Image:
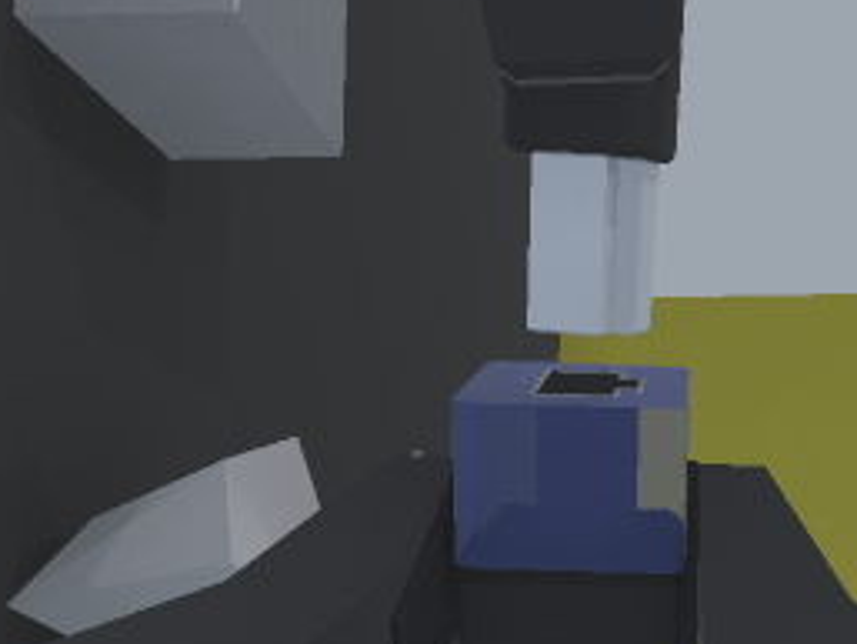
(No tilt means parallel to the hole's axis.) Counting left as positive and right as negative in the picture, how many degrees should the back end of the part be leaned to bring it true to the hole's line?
2°

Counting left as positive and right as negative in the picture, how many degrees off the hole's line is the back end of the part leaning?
-2°

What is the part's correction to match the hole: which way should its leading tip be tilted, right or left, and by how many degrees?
Right, 2 degrees

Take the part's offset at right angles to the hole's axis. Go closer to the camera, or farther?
Farther.

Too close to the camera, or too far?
Too close.
